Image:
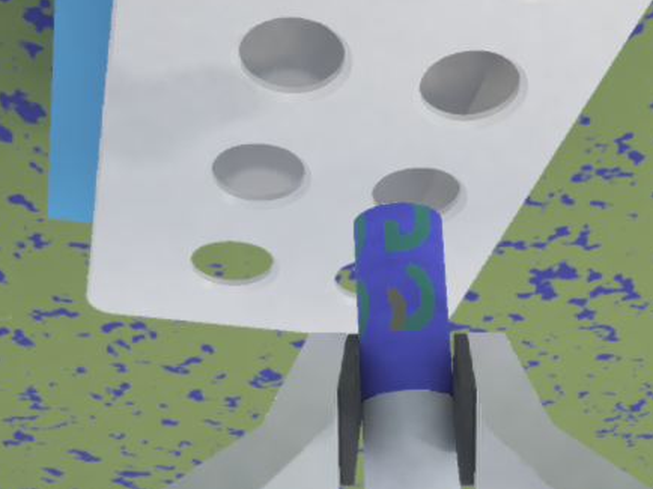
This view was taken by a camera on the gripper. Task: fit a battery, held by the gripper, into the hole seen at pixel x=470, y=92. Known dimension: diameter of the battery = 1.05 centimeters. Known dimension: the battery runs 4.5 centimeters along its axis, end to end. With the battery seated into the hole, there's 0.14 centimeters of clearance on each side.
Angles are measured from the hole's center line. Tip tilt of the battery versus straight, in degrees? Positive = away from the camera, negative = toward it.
-12°
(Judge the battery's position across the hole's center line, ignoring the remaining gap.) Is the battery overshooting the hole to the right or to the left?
left
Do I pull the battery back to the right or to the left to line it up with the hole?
right
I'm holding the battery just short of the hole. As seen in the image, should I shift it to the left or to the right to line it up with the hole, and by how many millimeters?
To the right, 10 mm
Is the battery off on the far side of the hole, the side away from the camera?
No
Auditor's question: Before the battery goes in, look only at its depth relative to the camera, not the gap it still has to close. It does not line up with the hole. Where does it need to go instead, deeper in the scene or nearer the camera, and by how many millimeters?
Deeper in the scene, 4 mm
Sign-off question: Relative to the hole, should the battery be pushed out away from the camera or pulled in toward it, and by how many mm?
Out away from the camera, 4 mm
